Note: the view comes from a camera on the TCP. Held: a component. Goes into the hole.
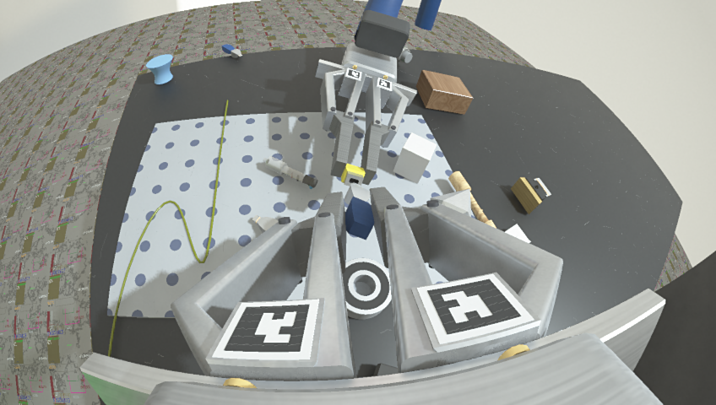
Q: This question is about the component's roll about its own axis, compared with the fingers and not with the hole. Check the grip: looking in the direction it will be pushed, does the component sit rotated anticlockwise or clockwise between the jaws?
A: It sits rotated clockwise between the jaws.

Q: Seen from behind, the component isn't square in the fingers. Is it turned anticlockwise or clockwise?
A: clockwise

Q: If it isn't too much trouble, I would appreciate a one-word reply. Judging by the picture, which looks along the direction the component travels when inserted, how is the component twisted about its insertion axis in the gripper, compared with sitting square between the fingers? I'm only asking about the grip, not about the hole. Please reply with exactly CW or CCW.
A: CW

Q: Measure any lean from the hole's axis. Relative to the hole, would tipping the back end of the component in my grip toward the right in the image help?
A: Yes

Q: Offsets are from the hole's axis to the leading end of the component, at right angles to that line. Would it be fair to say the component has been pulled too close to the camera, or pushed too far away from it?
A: pulled

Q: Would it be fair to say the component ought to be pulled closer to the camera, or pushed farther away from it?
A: pushed

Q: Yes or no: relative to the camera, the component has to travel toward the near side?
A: No
